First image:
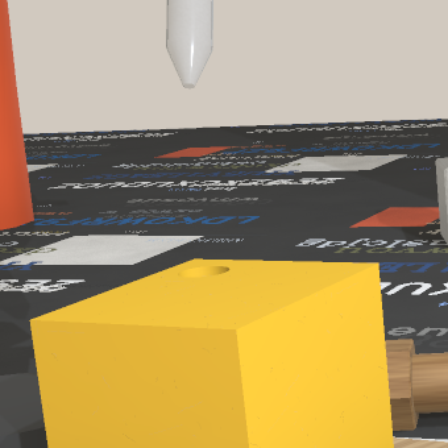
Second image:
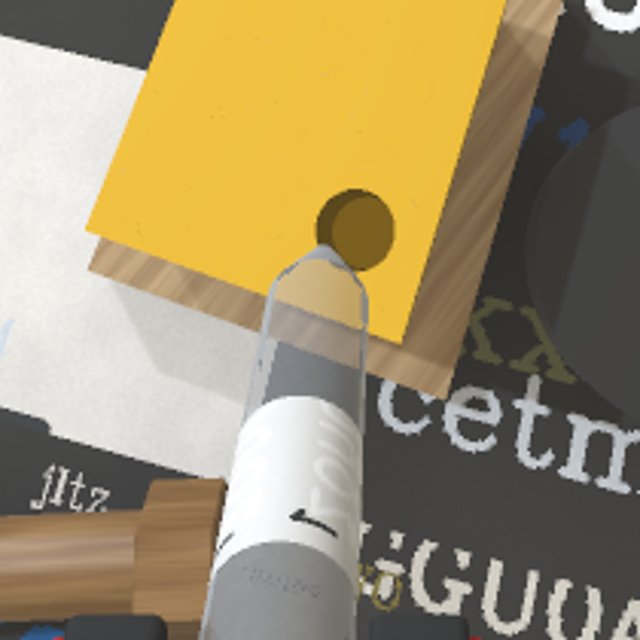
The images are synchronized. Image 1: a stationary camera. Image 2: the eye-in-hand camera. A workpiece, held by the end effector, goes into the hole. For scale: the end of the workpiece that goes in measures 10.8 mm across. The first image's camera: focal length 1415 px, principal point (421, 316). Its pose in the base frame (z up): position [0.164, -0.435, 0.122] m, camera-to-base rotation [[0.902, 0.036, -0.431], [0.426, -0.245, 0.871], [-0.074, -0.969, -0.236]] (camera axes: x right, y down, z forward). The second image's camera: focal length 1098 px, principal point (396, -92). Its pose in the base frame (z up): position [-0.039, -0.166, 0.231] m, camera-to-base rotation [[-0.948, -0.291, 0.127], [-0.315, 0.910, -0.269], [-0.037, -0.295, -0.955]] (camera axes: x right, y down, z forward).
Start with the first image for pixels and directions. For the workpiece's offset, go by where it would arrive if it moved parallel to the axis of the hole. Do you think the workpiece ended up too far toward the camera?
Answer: No
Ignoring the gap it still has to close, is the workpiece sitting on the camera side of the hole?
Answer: No
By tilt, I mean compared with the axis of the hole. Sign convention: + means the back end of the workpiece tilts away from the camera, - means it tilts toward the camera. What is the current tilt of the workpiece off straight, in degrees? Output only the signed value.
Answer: +30
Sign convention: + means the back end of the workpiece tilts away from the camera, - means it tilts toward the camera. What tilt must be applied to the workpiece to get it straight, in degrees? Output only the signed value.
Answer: -30
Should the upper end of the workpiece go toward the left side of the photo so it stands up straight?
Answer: Yes
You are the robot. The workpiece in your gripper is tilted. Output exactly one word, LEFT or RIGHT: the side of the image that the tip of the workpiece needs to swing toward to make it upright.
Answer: RIGHT
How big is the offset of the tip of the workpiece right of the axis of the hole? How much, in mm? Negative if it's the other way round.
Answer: 1.4
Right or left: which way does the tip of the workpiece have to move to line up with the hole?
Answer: left
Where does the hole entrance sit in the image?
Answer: (203, 271)
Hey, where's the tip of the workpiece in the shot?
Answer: (189, 86)
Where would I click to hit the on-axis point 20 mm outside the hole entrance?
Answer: (194, 187)
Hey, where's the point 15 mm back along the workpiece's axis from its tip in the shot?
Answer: (189, 27)
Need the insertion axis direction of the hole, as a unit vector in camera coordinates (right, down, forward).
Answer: [0.07, 0.97, 0.24]
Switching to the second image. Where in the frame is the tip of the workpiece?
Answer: (323, 255)
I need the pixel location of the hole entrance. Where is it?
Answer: (355, 230)
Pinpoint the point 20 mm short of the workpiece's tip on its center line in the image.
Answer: (310, 367)
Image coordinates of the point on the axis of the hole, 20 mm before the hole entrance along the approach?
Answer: (344, 227)
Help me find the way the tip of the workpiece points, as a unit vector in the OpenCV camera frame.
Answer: [0.00, -0.23, 0.97]
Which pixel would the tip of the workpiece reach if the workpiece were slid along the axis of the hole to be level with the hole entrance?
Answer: (352, 254)
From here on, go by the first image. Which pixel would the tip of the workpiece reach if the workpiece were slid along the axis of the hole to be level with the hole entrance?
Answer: (209, 268)
